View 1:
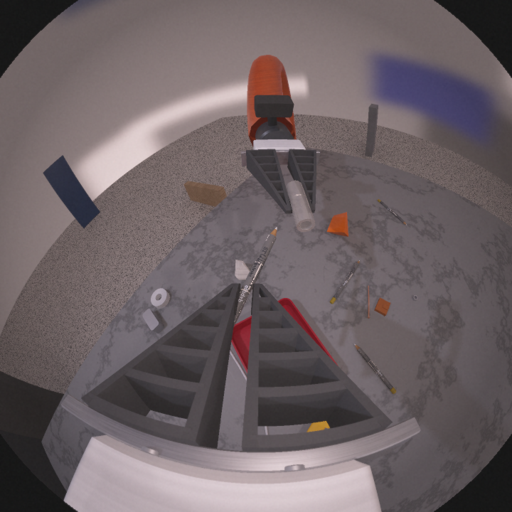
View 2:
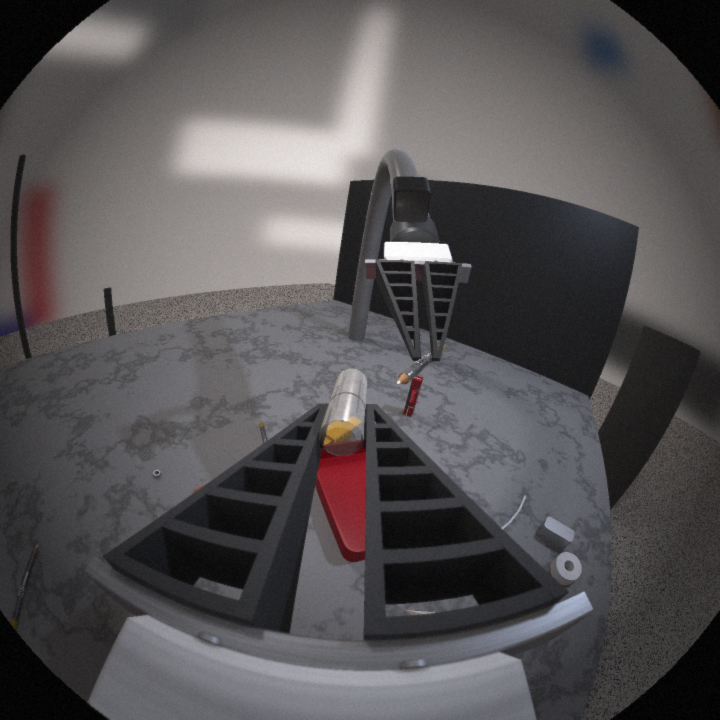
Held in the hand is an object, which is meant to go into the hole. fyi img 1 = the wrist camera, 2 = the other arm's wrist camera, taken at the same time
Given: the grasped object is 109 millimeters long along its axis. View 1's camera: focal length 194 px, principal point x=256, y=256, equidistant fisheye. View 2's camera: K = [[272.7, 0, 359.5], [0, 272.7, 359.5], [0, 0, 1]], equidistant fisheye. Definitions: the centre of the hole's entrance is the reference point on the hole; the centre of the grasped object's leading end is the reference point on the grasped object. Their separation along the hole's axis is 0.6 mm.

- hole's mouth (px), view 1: x=305, y=225
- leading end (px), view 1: x=276, y=227
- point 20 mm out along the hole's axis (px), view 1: x=311, y=244
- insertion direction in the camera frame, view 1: [-0.05, -0.83, 0.55]
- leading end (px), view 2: x=397, y=383
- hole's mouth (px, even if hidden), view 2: x=351, y=382
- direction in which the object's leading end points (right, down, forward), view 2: [-0.49, 0.22, -0.84]
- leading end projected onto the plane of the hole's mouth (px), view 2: x=397, y=384
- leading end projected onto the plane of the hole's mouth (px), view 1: x=276, y=227

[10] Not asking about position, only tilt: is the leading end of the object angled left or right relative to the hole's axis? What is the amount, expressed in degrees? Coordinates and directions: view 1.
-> 26° right

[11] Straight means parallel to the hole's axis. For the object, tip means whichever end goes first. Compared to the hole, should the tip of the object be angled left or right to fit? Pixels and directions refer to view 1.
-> Left.

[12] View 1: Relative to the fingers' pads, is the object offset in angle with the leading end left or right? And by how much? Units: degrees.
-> 23° right

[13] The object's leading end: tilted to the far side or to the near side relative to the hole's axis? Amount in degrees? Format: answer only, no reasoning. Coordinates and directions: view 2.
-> 4° to the near side

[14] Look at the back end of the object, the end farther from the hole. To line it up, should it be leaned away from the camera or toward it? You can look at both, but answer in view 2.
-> Toward it
